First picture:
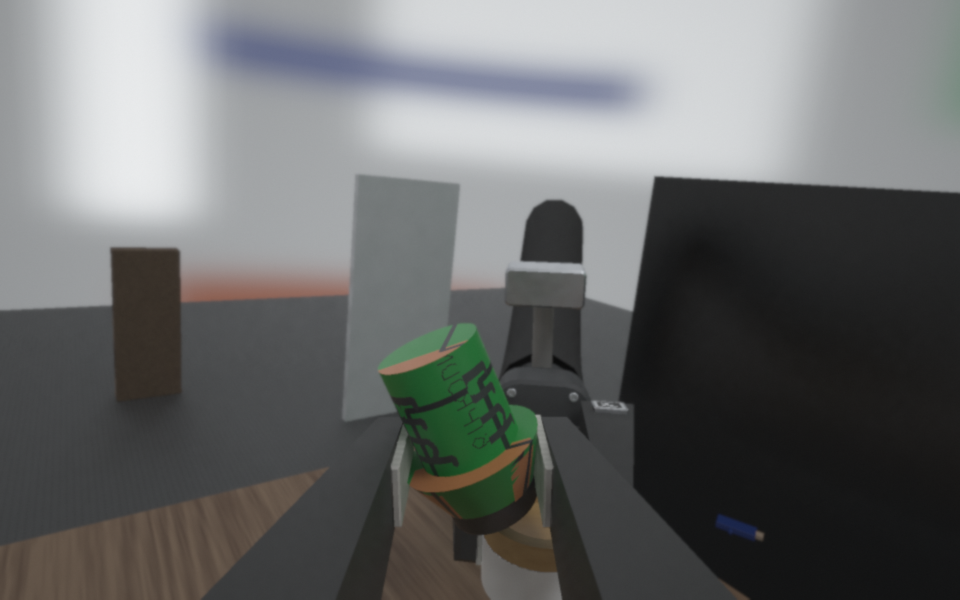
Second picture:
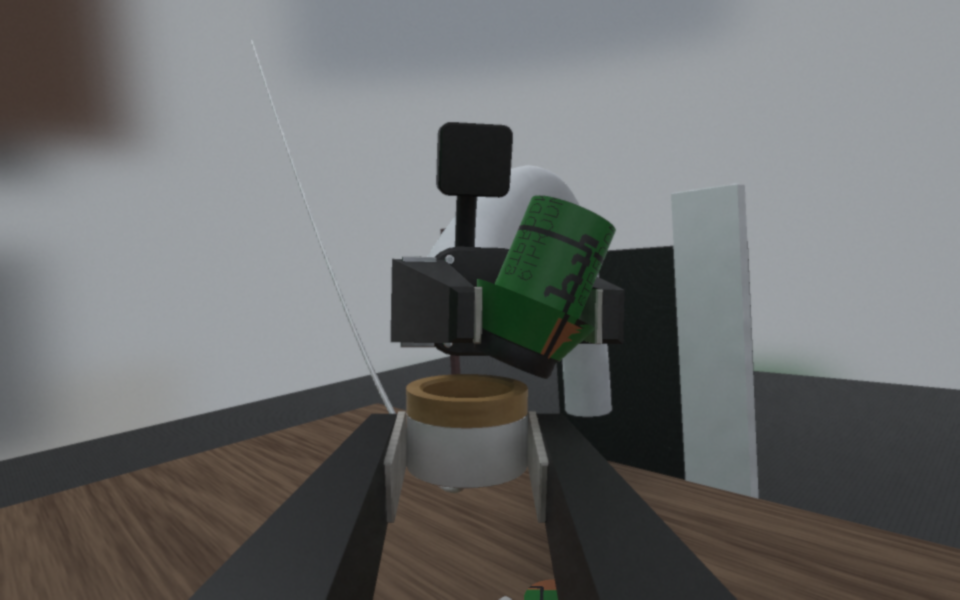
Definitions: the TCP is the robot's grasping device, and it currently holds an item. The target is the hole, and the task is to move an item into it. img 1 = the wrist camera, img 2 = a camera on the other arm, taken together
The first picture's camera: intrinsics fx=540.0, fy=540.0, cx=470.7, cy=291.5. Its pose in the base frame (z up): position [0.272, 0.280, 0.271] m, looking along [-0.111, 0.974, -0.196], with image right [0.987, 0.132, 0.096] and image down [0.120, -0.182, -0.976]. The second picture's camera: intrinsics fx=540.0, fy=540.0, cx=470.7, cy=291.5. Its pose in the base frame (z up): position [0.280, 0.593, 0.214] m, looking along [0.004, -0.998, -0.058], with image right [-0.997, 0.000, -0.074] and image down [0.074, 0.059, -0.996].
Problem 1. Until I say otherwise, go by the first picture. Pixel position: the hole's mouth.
[543, 509]
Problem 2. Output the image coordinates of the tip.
[496, 503]
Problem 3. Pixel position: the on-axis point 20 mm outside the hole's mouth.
[546, 448]
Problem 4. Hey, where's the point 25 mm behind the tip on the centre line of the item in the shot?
[464, 430]
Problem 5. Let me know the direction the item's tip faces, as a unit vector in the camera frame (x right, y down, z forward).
[0.38, 0.90, 0.20]
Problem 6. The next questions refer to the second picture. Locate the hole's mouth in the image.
[467, 386]
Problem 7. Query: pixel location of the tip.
[510, 362]
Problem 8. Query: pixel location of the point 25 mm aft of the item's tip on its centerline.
[540, 290]
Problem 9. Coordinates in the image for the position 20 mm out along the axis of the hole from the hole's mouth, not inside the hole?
[467, 320]
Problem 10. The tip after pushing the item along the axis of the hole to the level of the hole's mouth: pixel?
[510, 380]
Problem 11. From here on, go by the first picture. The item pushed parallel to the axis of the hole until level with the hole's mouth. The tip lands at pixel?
[496, 521]
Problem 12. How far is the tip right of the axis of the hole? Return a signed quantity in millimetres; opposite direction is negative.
-13.9
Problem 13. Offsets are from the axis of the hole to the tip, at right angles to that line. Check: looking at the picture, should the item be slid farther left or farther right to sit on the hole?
Farther right
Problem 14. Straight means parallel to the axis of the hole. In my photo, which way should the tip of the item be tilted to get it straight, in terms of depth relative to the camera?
Toward the camera
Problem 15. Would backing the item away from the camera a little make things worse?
No
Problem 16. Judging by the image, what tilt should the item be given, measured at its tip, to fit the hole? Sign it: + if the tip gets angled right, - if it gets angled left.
-23.1°
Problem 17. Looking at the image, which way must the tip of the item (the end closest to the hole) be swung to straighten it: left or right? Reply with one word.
left
